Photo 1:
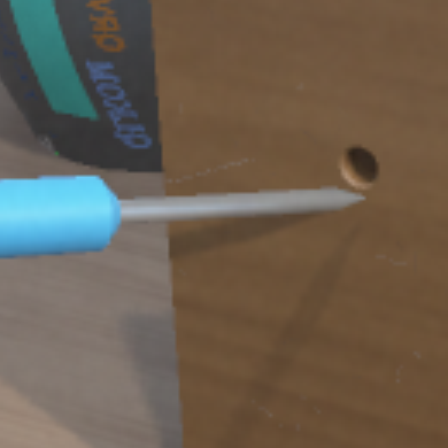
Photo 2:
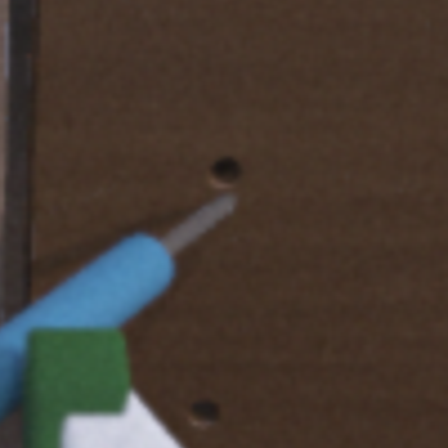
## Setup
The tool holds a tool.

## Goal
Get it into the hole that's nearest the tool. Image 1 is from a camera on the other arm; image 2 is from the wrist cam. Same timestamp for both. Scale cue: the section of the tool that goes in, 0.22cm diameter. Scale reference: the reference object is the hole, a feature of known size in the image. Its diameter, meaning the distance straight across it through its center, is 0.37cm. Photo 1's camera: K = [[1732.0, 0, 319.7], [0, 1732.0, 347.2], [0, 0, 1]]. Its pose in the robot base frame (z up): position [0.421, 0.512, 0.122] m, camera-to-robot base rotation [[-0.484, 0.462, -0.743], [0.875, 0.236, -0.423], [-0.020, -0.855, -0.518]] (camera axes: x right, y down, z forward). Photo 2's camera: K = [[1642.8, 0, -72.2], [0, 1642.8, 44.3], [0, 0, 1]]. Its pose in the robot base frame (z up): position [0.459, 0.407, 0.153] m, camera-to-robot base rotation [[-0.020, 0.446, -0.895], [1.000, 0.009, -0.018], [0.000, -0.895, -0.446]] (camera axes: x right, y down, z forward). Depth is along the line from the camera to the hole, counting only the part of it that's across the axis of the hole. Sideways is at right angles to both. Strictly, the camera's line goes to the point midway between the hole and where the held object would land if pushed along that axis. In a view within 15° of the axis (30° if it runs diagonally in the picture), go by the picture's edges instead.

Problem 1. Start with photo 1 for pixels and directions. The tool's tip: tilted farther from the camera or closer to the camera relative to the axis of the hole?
Closer

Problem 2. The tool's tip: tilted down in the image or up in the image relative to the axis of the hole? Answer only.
Down
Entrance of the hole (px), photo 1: [359, 167]
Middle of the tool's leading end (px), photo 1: [363, 197]
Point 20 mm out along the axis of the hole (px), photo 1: [253, 255]
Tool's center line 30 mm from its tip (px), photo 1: [80, 214]
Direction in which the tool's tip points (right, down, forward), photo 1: [0.84, -0.10, 0.54]
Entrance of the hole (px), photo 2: [226, 173]
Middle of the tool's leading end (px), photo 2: [234, 195]
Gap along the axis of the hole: 1.2 mm
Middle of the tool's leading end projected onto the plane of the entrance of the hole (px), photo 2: [233, 190]
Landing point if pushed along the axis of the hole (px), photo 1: [369, 192]
